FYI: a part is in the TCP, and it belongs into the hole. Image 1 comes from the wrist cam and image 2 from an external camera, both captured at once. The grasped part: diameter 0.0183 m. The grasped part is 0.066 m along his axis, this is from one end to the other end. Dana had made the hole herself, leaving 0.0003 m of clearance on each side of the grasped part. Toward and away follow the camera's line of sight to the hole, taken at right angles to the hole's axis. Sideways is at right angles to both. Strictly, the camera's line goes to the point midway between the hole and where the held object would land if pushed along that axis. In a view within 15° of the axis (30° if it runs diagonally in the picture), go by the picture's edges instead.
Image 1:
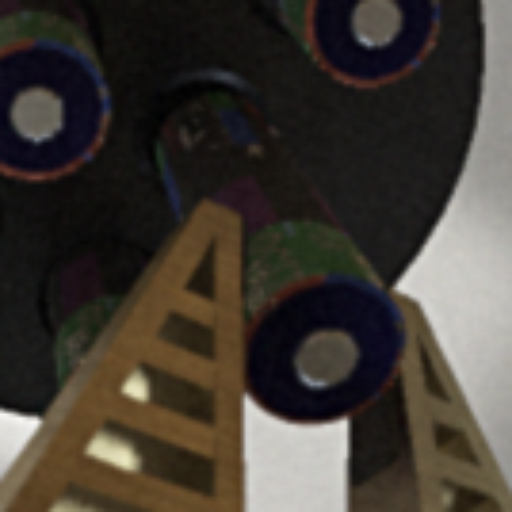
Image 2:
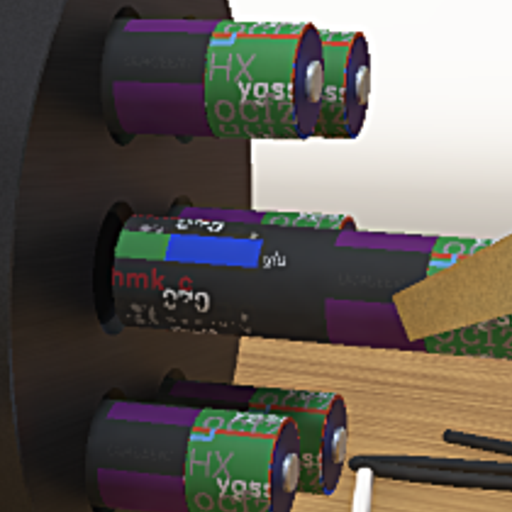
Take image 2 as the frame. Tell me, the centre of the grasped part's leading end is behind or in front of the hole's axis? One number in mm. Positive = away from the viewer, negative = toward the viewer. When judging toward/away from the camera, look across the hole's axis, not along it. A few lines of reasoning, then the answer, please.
Image 2: tip at x=129, y=270, hole at x=117, y=268
Image 1: tip at x=215, y=148, hole at x=204, y=139
Let g be the gap along the axis, d the offset away from image 2's camera, and s the offset downward in image 2
s ≈ 0.2 mm
In image 2 it looks 2.1 mm out along the axis: 0.94 g + 0.35 d = 2.1
In image 1 it looks 2.0 mm out along the axis: 0.38 g - 0.82 d - 0.43 s = 2.0
Solving: g = 2.7 mm, d = -1.3 mm
Final answer: -1.3
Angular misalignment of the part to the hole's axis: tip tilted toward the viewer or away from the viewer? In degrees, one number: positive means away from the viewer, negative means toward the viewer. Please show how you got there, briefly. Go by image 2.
If it were straight, the part would be seen about 70° from end-on
It's seen about 71° from end-on
Its tail end leans 71 - 70 = 1° away from the viewer, so its tip points toward the viewer
Final answer: -1
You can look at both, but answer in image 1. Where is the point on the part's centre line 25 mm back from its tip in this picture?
x=247, y=210
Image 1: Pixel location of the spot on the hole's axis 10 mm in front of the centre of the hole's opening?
x=216, y=162
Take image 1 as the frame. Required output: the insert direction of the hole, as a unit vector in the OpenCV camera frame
[-0.25, -0.26, 0.93]
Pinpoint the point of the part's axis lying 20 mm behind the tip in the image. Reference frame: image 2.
x=246, y=279
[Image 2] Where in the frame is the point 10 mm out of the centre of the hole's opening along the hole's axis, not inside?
x=174, y=272
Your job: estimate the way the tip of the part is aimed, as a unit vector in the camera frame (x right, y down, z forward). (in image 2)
[-0.93, -0.12, 0.36]
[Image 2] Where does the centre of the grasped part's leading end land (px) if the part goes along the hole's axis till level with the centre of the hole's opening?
x=114, y=269
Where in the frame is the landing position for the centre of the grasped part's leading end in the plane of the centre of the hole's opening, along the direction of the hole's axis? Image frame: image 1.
x=212, y=142
